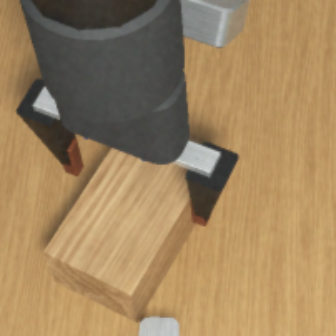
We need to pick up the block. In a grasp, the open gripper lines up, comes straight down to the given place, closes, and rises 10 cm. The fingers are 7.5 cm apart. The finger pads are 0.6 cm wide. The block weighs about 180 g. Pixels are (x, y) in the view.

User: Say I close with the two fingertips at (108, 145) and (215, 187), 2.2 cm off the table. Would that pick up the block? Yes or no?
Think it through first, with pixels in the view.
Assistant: Way in: clear.
The fingers overlap it by 2.4 cm from their tips.
Width at the pads: 5.8 cm
Once gripped, the pads press on it head-on.
Weight: about 180 g
Center of mass: (137, 214), 3.7 cm horizontally from the middle of where it's gripped
The pads can hold that.
Answer: Yes
